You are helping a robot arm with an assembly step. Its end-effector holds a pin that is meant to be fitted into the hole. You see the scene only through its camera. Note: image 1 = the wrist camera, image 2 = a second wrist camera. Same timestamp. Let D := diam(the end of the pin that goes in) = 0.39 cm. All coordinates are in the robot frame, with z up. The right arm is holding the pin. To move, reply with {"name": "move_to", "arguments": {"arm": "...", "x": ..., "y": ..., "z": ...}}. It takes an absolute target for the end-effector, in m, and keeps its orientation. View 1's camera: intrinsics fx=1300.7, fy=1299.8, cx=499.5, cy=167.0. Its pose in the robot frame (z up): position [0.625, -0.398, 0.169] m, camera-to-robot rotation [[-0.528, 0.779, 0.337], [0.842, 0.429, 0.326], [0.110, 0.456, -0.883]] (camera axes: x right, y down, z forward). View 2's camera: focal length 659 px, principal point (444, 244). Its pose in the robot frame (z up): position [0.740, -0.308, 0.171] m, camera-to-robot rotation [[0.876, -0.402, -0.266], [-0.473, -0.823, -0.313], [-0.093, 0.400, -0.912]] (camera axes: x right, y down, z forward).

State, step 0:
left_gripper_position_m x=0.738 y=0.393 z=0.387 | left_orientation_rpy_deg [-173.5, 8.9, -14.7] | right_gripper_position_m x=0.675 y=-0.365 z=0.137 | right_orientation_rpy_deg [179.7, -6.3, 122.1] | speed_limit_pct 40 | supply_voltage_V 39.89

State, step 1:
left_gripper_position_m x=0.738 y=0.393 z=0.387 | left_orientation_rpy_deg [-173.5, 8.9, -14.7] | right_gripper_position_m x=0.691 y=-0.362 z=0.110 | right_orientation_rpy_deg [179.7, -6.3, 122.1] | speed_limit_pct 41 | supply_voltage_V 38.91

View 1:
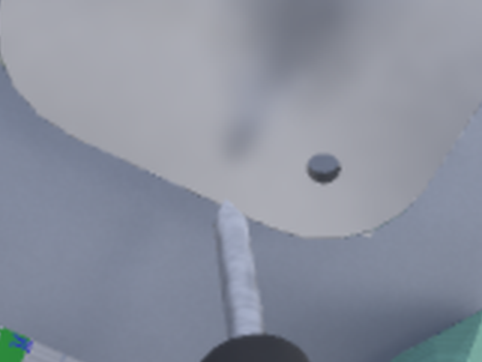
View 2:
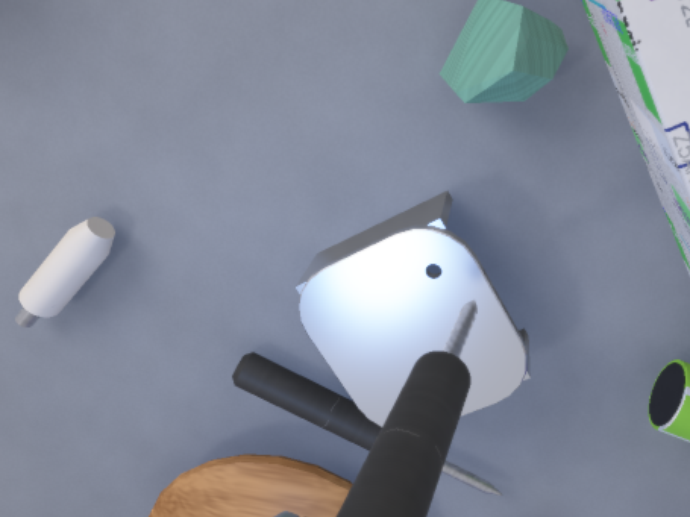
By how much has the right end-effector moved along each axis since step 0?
x=0.016 y=0.003 z=-0.027
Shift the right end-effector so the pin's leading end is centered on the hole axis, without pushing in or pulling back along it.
{"name": "move_to", "arguments": {"arm": "right", "x": 0.684, "y": -0.353, "z": 0.110}}
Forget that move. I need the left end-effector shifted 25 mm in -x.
{"name": "move_to", "arguments": {"arm": "left", "x": 0.713, "y": 0.393, "z": 0.387}}
